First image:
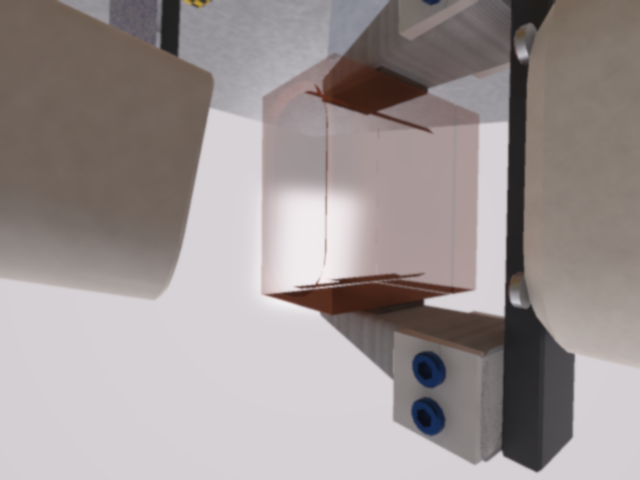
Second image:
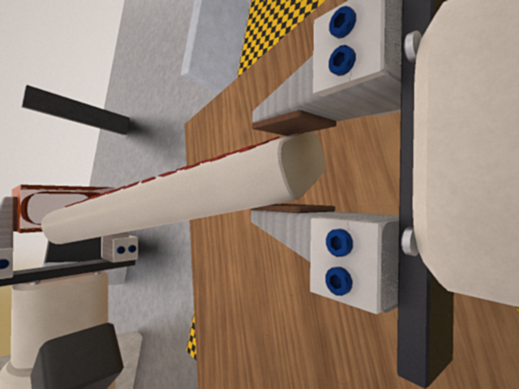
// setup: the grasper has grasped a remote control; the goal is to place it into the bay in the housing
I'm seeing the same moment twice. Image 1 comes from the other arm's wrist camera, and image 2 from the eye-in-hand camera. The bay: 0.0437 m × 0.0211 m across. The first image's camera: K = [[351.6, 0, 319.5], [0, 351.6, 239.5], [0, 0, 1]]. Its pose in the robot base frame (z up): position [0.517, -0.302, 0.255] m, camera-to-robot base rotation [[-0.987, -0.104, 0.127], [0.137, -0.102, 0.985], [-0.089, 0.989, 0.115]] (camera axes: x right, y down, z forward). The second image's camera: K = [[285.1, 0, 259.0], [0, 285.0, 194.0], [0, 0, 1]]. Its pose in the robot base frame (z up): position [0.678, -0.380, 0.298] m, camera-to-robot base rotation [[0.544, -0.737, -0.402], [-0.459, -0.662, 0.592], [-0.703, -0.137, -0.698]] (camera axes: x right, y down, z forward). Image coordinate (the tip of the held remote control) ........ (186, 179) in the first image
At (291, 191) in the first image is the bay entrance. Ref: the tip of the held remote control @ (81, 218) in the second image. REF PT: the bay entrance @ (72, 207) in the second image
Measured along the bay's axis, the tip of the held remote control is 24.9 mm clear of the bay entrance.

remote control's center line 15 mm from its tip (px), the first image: (82, 147)
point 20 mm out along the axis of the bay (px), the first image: (203, 182)
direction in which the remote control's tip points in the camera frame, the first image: [0.84, 0.24, 0.48]
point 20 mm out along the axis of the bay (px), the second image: (80, 207)
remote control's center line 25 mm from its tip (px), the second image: (106, 211)
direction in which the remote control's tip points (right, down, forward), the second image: [-0.84, 0.18, 0.51]
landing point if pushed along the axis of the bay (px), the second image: (70, 217)
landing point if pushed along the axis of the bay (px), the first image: (307, 192)
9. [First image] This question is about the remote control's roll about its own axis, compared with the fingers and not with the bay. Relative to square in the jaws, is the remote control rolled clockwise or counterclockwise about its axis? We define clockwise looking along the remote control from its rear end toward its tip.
counterclockwise
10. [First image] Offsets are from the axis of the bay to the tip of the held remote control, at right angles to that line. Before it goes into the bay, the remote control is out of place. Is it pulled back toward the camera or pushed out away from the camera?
Pulled back
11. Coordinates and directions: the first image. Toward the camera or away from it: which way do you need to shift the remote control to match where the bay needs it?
Away
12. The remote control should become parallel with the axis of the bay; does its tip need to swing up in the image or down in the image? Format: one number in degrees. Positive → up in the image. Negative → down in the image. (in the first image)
+12.4
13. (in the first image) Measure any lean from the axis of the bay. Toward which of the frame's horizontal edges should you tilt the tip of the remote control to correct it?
Toward the top edge
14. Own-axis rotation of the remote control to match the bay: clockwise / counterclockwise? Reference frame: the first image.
clockwise
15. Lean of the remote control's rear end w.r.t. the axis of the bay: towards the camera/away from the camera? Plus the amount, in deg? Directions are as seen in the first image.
10.4° away
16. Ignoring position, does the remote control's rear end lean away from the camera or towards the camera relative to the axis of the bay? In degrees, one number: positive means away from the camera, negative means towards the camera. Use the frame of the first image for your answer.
+10.4
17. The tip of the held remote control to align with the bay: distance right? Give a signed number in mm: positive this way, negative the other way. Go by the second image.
+1
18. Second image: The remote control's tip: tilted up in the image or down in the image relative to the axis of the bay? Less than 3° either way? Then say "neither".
down
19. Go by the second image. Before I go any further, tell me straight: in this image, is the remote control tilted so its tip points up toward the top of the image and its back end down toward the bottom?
No
